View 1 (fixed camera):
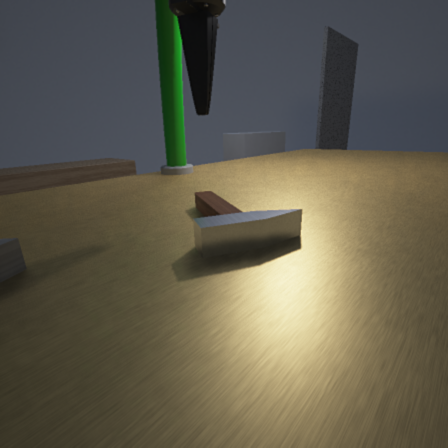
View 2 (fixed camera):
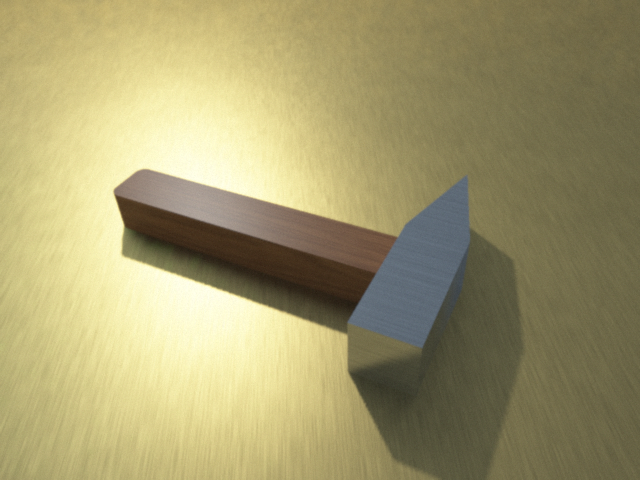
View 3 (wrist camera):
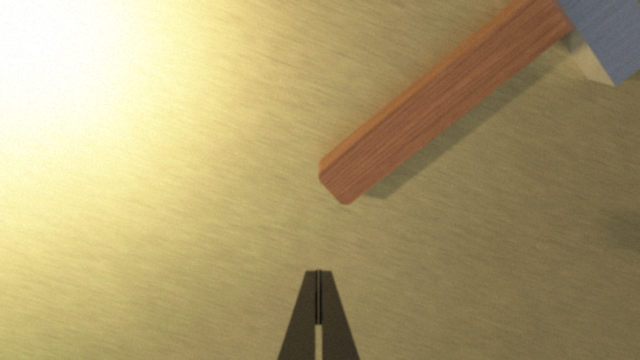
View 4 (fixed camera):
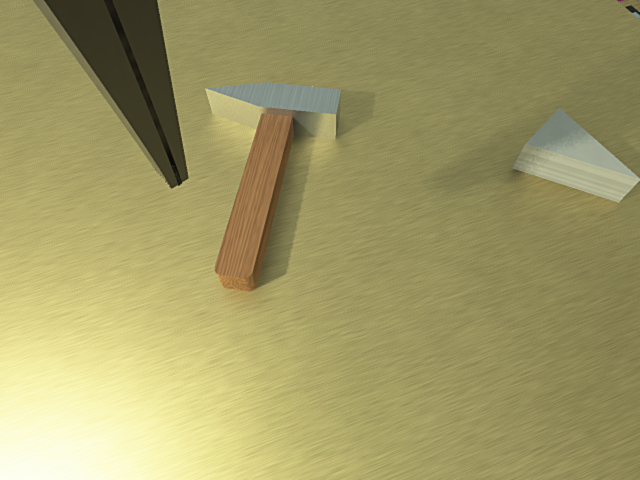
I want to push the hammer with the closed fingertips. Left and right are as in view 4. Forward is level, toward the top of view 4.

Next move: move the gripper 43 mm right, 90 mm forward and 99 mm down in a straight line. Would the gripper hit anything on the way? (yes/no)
no
